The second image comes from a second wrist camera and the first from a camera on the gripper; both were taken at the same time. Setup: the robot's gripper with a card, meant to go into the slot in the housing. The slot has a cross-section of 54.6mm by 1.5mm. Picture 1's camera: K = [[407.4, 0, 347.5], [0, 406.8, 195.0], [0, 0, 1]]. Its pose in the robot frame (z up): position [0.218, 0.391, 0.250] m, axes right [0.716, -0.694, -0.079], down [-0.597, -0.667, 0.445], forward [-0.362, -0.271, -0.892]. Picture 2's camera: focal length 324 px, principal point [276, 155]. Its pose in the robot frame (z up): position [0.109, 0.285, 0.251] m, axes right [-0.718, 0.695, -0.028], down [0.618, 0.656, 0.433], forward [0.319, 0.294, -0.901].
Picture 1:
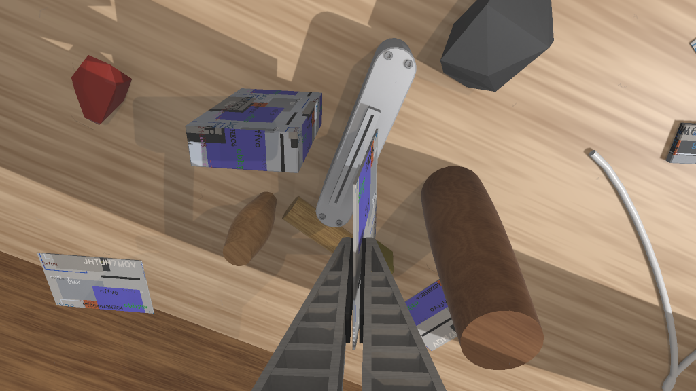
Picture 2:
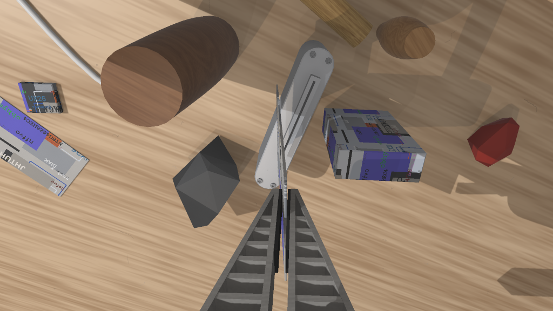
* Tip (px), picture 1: [376, 183]
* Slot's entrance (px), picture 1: [353, 161]
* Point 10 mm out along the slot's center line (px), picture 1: [351, 168]
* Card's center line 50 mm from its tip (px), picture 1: [366, 224]
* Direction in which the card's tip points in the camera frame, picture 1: [0.14, -0.33, 0.93]
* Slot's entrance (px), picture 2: [297, 119]
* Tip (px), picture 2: [277, 127]
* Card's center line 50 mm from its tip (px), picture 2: [281, 177]
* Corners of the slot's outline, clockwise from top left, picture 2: [312, 82], [315, 82], [283, 153], [281, 152]
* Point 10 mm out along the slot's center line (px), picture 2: [298, 124]
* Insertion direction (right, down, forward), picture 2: [0.03, -0.43, 0.90]
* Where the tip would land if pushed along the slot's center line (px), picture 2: [278, 115]
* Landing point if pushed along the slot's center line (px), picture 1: [376, 166]
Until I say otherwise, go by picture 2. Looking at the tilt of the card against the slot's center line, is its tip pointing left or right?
Left
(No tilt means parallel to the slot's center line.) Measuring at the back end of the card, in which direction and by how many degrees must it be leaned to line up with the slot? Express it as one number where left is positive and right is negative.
+3°
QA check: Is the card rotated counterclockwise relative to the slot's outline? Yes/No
Yes
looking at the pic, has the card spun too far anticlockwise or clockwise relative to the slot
anticlockwise
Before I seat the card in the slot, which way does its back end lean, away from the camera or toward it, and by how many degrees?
Away from the camera, by 7 degrees.
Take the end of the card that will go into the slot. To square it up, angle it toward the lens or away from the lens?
Away from the lens
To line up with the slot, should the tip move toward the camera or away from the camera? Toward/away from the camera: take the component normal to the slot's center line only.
Away
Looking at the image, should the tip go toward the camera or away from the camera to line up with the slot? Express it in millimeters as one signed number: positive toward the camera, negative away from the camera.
-3
